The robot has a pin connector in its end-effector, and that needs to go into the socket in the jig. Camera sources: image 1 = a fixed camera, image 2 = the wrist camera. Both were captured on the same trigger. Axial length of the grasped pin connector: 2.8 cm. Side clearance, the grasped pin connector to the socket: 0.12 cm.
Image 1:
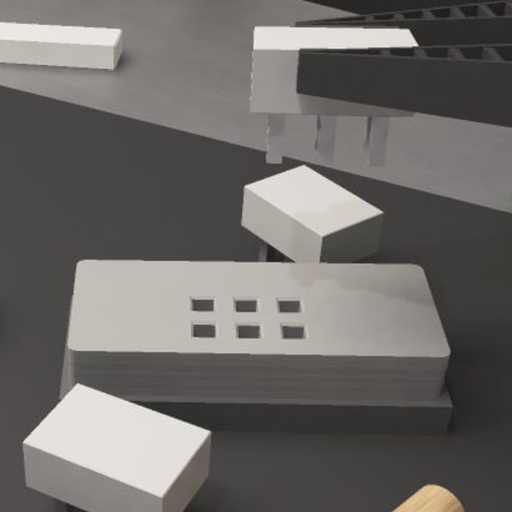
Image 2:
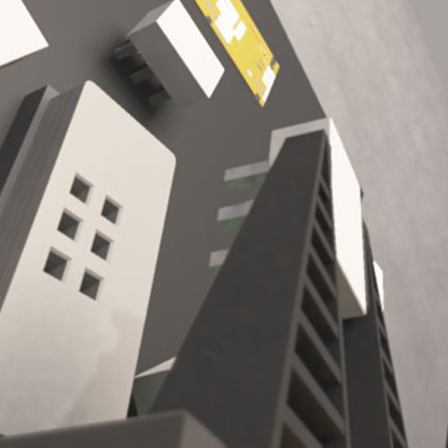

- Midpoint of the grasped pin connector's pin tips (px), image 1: (323, 155)
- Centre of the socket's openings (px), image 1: (248, 316)
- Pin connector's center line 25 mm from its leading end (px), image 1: (333, 51)
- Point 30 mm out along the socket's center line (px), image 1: (256, 221)
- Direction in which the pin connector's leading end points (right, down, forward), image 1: [0.01, 0.88, 0.48]
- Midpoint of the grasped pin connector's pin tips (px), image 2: (232, 235)
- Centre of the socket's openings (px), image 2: (86, 236)
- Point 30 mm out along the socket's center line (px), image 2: (175, 203)
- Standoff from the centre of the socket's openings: 48.4 mm
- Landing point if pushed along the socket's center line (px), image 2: (75, 287)
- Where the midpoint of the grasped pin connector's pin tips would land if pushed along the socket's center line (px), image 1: (302, 315)
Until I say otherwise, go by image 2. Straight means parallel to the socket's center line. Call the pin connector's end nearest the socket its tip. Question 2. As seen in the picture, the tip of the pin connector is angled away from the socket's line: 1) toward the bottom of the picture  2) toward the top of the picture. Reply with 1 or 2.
2
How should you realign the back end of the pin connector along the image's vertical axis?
Tilt it up
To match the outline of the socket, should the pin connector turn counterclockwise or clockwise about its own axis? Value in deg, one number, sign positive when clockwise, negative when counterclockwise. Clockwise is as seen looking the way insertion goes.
-5
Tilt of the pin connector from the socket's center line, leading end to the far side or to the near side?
Near side
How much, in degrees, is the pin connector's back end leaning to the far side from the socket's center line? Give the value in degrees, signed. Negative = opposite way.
+8
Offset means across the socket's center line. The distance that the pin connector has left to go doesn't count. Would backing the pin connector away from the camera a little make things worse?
No
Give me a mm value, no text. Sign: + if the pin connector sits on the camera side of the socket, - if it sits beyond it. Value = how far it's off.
9.2
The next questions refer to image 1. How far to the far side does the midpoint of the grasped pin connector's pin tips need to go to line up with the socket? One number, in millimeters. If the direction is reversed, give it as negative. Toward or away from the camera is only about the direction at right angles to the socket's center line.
-3.1
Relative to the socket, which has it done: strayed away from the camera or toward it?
away
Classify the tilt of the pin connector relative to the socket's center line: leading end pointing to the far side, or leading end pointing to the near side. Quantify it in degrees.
Near side, 10 deg
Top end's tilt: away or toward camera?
away
